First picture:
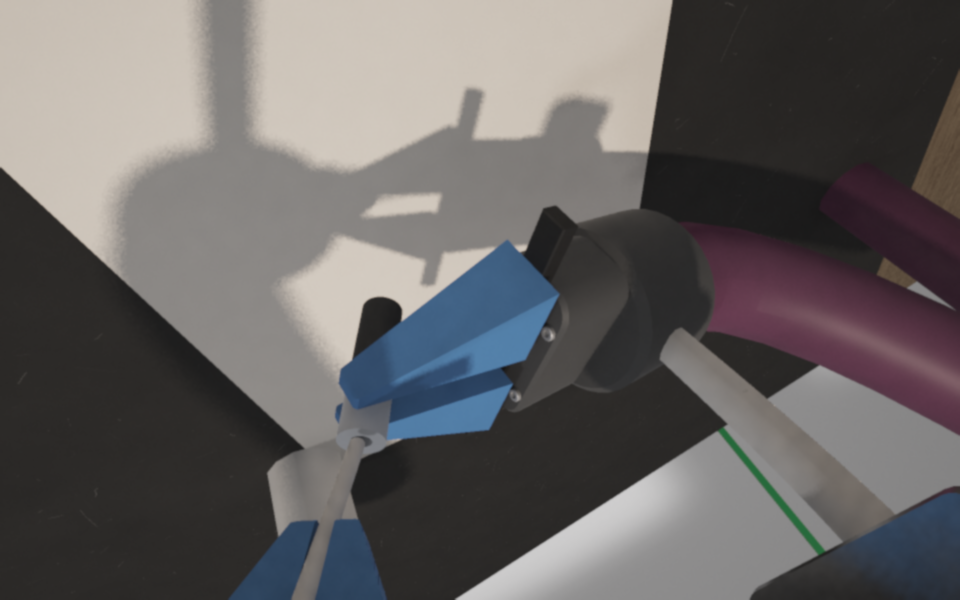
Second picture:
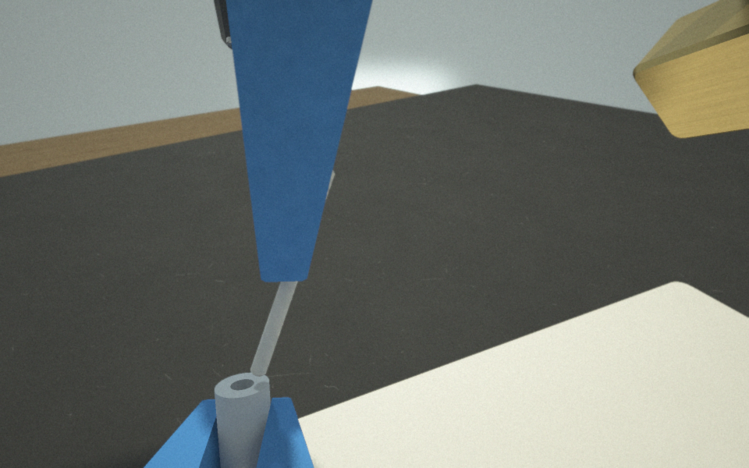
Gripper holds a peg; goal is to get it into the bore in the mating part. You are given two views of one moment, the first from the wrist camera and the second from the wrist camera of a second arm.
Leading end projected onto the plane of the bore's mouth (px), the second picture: [257, 382]
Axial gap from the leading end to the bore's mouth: 0.23 cm
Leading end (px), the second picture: [257, 374]
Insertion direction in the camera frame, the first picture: [-0.02, -0.72, 0.70]
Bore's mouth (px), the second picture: [242, 384]
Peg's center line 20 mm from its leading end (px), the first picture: [337, 500]
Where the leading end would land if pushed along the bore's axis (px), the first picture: [359, 434]
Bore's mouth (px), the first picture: [361, 441]
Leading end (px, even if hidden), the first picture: [357, 442]
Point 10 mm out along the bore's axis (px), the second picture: [239, 347]
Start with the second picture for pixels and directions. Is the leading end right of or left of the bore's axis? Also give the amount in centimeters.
0.38 cm right
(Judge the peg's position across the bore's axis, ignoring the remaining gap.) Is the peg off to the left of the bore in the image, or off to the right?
It's off to the right.
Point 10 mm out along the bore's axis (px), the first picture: [355, 477]
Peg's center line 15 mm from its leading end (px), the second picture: [276, 318]
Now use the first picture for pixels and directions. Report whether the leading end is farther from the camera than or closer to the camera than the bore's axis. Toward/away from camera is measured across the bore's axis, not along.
Closer
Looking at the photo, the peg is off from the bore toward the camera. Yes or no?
Yes
